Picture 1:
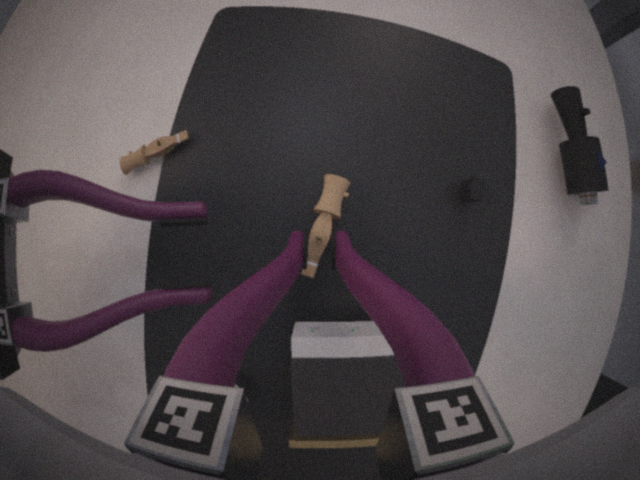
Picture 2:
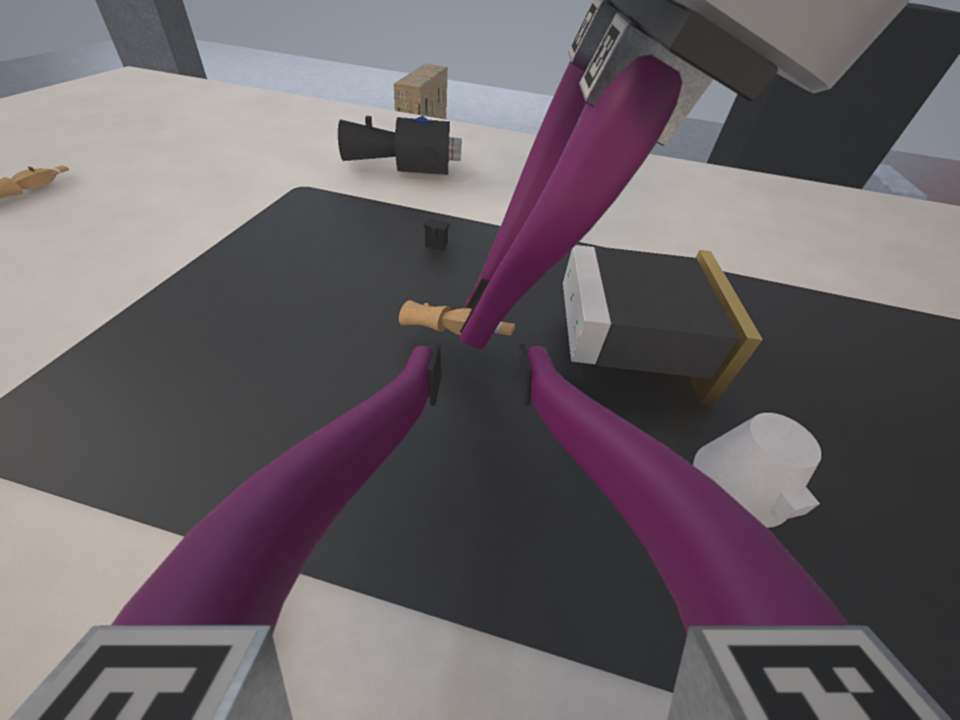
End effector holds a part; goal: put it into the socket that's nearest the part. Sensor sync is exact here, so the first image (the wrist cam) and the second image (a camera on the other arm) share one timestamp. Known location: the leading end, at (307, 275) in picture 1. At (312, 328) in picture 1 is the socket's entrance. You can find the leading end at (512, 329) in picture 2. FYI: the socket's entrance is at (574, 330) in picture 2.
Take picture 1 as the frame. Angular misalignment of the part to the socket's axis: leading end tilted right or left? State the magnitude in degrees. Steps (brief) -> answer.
Leading end at (307, 275)
50 mm back along its center line: (336, 184)
If it were straight, that would be at (307, 174)
The difference has a component of 29.5 px right
At about 1.95 px/mm, that's 29.5 / 1.95 = 15.1 mm
Its rear end leans asin(15.1 / 50) = 18° that way, so its leading end points left
=> left, 18 degrees
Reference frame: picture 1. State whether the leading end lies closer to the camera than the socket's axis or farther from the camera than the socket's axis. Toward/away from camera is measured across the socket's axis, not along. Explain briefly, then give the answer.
Picture 1: leading end at (307, 275), socket at (312, 328)
Picture 2: leading end at (512, 329), socket at (574, 330)
Let g be the gap along the axis, d the offset away from picture 1's camera, and s the offset to the right in picture 1
s ≈ -2.5 mm
In picture 1 it looks 25.7 mm out along the axis: 0.94 g + 0.34 d = 25.7
In picture 2 it looks 2.8 mm across the axis (down is positive): 0.79 d - 0.61 s = 2.8
Solving: g = 26.8 mm, d = 1.6 mm
=> farther
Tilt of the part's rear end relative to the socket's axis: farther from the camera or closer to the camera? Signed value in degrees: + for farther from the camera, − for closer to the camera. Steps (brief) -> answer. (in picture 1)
If it were straight, the part would be seen about 81° from end-on
It's seen about 92° from end-on
Its rear end leans 92 - 81 = 11° farther from the camera, so its leading end points closer to the camera
=> 11
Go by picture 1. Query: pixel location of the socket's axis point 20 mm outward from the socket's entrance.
(312, 289)
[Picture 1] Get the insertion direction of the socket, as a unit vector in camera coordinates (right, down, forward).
[0.00, 1.00, 0.03]
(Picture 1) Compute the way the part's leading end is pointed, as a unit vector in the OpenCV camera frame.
[-0.30, 0.94, -0.17]
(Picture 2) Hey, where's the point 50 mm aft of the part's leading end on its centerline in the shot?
(412, 313)
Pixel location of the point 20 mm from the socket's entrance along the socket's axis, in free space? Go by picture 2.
(529, 324)
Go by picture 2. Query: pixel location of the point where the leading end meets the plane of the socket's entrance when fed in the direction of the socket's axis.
(574, 336)
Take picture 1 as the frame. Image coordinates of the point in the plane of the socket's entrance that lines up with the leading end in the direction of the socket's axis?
(307, 327)
